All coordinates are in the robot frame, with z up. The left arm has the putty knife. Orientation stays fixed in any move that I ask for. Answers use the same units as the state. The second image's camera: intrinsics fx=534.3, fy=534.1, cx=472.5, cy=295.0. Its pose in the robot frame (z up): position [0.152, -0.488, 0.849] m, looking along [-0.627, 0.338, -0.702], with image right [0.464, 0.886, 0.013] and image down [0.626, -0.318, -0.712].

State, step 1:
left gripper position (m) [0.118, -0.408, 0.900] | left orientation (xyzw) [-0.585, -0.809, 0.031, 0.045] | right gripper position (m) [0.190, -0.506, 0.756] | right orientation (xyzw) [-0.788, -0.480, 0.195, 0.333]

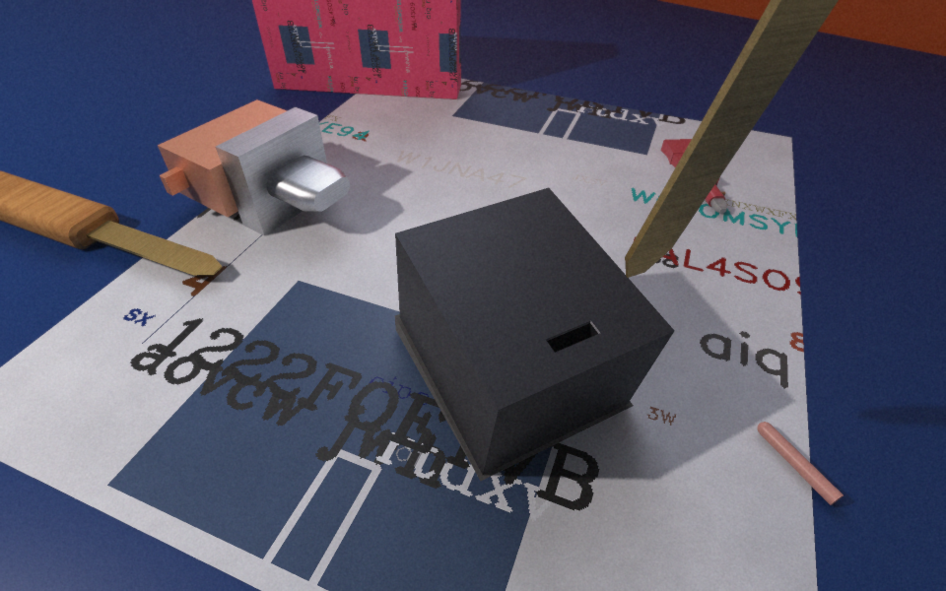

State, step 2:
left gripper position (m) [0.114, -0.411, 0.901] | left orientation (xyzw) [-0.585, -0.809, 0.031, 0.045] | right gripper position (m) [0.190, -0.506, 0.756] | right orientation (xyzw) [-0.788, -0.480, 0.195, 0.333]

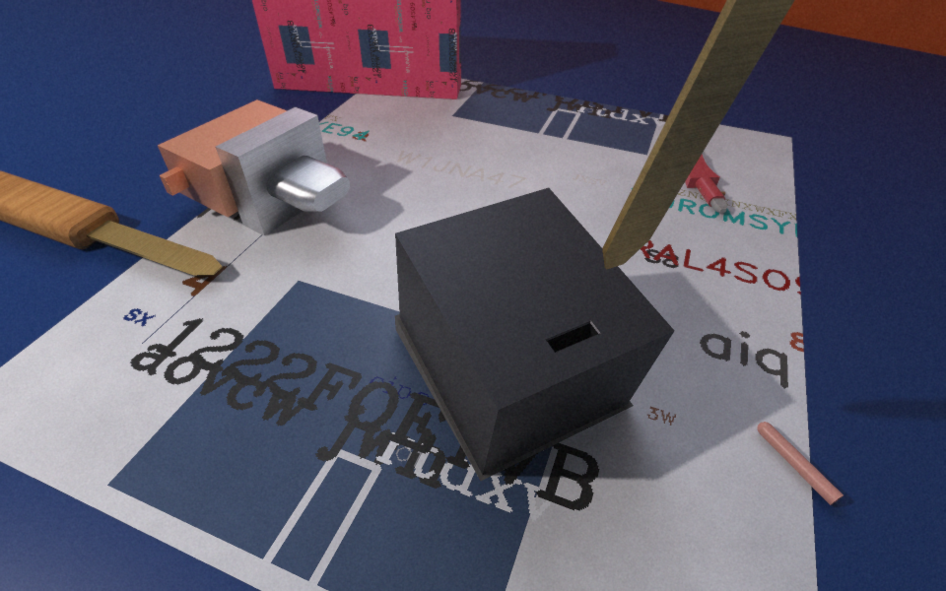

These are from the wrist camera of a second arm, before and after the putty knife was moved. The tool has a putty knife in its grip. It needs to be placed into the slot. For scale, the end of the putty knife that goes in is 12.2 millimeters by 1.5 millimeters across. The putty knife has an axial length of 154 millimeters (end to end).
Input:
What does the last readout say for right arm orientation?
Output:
[-0.788, -0.480, 0.195, 0.333]
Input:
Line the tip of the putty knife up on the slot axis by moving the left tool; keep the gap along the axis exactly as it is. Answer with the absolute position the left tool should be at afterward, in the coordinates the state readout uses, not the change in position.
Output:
[0.113, -0.415, 0.901]
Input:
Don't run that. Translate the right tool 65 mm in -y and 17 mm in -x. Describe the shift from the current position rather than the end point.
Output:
[-0.017, -0.065, 0.000]
